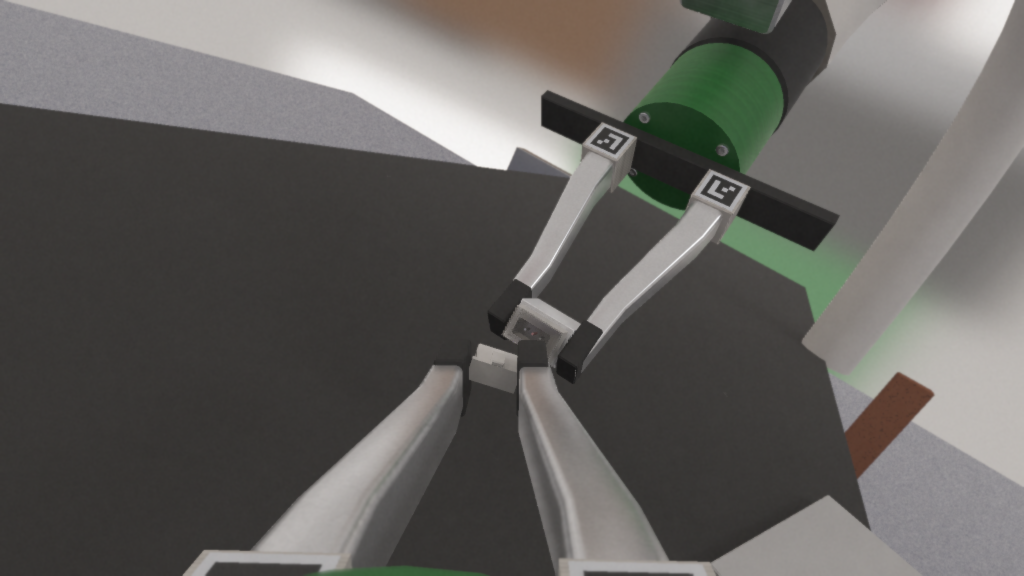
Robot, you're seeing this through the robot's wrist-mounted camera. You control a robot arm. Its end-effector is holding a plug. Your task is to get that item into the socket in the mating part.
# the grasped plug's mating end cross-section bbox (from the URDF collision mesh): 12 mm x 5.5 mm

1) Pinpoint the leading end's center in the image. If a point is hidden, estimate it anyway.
(495, 357)

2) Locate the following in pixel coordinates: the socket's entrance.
(530, 334)

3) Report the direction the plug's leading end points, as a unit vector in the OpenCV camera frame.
[0.02, -0.22, 0.98]

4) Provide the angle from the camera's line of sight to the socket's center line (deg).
20

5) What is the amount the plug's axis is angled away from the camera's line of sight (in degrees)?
20

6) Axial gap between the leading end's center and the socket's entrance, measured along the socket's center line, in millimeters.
21.2 mm

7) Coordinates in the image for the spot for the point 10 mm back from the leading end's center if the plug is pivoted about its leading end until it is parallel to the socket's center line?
(481, 361)

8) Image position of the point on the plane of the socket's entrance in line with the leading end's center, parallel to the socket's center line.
(521, 350)

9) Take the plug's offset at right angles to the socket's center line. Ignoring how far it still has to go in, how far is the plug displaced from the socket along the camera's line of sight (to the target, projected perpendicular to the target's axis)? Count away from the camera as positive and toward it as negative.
+4.5 mm

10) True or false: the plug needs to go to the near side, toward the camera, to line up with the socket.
True

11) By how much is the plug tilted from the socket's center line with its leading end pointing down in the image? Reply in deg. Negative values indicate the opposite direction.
-18

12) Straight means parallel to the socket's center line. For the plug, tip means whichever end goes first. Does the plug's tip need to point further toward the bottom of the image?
Yes

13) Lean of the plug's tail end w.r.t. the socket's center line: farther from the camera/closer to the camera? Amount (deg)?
17 degrees closer

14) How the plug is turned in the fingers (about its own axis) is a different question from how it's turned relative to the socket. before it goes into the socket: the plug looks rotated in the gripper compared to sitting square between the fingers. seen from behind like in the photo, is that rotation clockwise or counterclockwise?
clockwise

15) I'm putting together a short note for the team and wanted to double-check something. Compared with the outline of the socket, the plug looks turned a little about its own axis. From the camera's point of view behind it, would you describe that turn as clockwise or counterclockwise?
Counterclockwise
